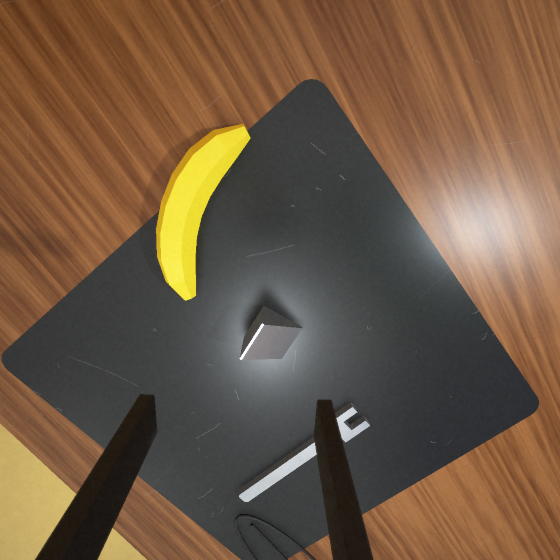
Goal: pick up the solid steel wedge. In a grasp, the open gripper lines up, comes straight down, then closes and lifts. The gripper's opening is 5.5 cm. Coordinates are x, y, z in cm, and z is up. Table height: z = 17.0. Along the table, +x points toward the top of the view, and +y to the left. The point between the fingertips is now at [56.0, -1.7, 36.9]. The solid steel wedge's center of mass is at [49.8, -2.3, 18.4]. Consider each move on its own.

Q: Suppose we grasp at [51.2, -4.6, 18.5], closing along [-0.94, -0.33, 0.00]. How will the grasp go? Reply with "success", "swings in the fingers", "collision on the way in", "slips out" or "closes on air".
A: slips out

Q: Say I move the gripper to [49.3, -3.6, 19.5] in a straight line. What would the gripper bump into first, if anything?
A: The solid steel wedge

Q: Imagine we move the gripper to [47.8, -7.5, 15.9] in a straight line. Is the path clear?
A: No
